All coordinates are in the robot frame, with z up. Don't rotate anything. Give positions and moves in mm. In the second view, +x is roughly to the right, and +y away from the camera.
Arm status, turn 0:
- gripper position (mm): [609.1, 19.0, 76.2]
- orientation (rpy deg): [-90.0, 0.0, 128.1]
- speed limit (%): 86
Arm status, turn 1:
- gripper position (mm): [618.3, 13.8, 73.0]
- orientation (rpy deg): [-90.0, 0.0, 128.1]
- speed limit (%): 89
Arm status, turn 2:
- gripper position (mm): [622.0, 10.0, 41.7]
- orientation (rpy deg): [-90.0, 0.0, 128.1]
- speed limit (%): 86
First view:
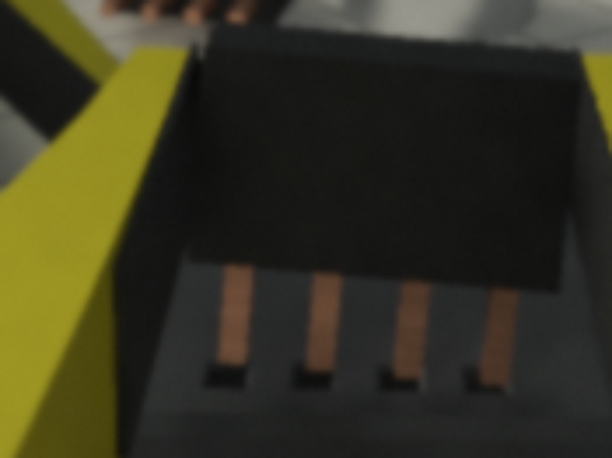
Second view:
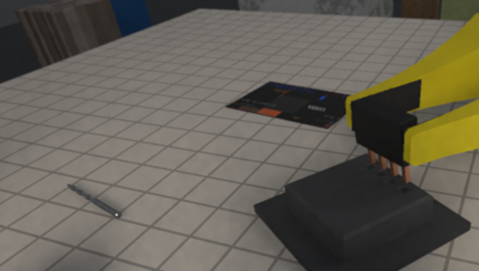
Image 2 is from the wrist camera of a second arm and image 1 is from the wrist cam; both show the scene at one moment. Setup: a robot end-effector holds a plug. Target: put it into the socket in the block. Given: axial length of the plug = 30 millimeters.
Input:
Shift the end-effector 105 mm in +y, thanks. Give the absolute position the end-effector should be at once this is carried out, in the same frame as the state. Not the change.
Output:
[622.0, 115.0, 41.7]
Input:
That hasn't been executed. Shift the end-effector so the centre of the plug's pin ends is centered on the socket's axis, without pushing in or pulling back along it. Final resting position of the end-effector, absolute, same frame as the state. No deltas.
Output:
[621.0, 8.4, 41.7]
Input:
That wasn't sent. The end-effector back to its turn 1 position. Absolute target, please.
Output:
[618.3, 13.8, 73.0]
